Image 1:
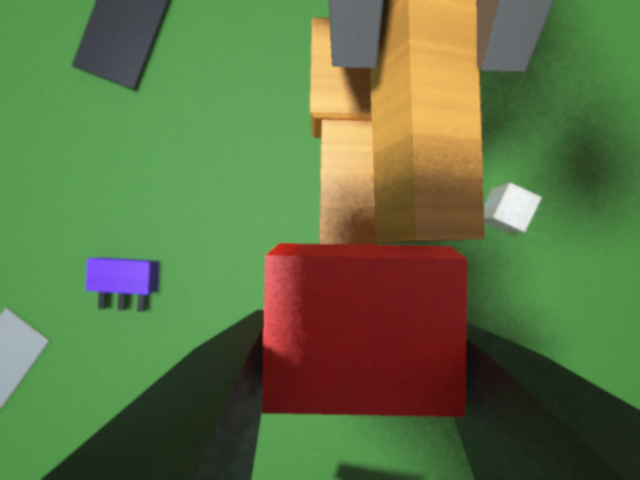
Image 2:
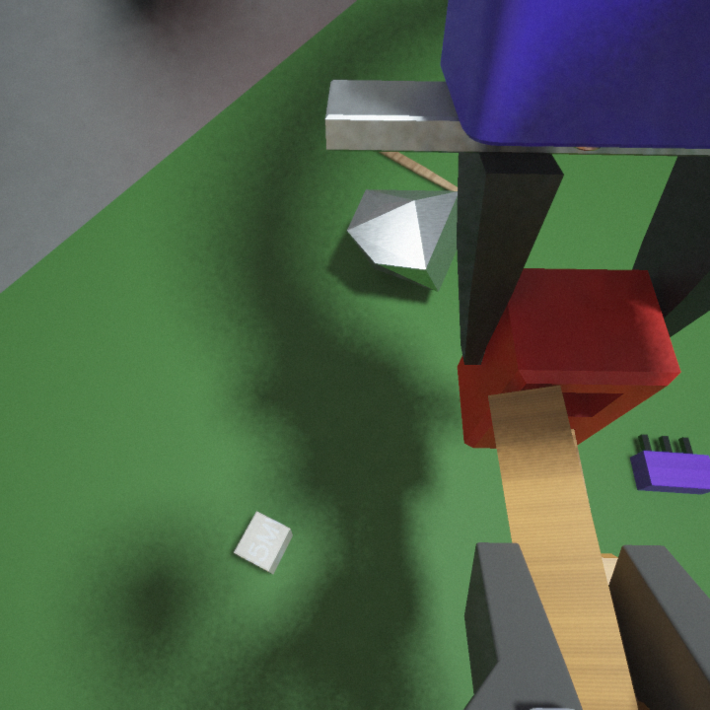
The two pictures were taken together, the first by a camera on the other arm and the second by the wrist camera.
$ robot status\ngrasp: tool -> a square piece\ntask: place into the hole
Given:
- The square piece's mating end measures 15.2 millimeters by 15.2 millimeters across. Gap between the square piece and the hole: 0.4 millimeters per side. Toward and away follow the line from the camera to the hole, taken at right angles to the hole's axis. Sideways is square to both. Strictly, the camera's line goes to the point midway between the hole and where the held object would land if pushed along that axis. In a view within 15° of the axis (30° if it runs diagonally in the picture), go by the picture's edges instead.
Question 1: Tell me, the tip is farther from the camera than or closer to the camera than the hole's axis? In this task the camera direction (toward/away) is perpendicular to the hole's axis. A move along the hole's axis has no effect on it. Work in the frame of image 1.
closer

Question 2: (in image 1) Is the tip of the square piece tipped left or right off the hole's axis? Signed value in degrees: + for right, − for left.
2.8

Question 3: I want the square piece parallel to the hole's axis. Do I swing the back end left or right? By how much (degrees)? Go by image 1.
right, 2.8°

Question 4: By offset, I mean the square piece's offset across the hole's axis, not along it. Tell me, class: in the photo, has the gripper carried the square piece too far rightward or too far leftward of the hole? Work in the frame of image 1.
It has carried it too far rightward.

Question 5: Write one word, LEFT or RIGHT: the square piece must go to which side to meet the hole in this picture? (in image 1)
LEFT

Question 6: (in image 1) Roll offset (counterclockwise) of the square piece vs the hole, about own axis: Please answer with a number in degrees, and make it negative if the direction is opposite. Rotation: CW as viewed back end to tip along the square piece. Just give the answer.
19.5

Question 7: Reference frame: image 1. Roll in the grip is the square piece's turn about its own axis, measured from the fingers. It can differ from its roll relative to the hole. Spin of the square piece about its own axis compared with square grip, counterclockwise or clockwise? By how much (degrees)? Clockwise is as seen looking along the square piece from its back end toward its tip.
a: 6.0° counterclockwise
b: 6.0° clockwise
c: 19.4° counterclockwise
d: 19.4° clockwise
c
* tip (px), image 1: [427, 240]
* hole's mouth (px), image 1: [356, 244]
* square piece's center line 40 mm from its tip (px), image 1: [420, 44]
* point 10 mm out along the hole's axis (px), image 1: [356, 197]
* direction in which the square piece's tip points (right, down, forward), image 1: [0.03, 1.00, -0.03]
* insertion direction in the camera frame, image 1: [-0.02, 1.00, -0.01]
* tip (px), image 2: [524, 401]
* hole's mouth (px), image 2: [574, 405]
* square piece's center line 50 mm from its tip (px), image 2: [574, 652]
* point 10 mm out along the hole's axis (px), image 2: [582, 445]
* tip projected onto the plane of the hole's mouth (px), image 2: [523, 397]
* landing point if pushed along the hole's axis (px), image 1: [427, 245]

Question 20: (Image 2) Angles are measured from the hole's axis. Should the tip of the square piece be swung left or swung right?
It should be swung right.

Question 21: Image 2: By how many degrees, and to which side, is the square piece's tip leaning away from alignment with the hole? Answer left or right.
2.1 degrees, left
